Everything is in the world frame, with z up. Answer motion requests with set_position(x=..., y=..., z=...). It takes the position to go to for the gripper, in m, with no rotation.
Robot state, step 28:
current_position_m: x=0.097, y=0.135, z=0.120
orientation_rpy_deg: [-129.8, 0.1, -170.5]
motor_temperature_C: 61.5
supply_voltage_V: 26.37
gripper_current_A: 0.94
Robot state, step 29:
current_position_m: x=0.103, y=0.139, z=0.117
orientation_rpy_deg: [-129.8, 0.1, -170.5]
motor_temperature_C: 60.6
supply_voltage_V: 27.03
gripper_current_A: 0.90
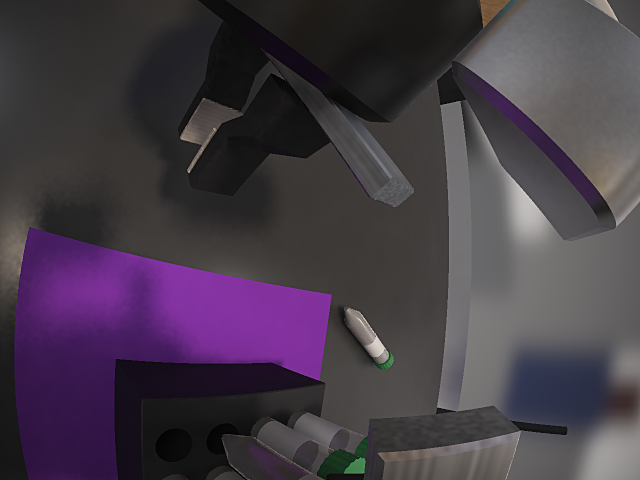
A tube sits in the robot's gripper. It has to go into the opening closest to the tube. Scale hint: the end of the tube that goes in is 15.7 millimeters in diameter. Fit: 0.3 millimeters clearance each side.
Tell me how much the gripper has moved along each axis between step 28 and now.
x=0.006, y=0.004, z=-0.003
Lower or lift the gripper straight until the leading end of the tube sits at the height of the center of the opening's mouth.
set_position(x=0.103, y=0.139, z=0.115)
